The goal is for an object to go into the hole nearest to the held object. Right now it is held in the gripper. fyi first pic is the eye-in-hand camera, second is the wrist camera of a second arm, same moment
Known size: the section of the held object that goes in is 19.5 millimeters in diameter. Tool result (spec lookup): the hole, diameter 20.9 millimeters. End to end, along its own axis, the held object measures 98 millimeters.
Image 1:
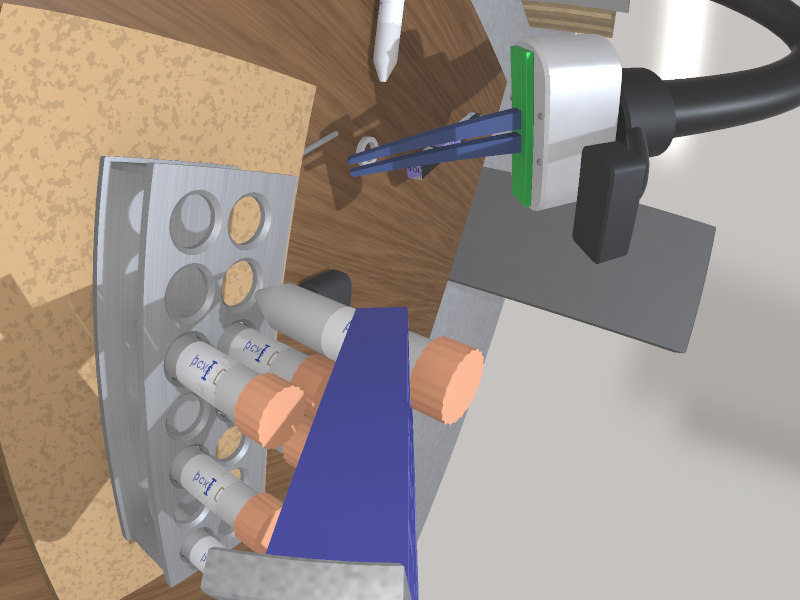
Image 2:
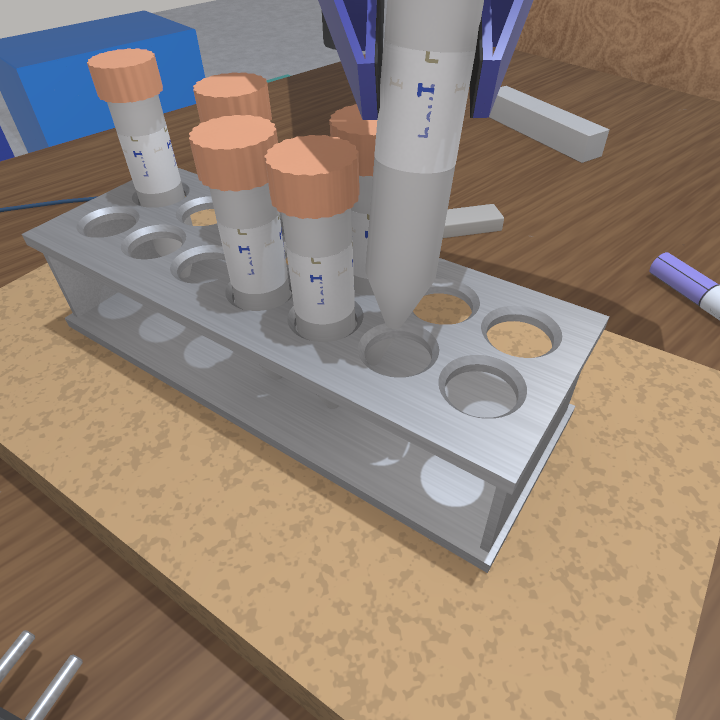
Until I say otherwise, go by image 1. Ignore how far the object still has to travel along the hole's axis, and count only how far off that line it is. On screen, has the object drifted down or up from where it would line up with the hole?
Down
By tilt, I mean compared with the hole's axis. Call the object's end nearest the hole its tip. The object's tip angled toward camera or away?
away
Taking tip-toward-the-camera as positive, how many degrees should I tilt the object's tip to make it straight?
7 degrees
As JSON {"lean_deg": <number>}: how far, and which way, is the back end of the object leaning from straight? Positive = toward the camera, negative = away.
{"lean_deg": 7}
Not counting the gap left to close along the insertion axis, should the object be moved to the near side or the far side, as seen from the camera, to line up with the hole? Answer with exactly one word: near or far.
near
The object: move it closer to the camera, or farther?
Closer
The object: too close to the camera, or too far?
Too far
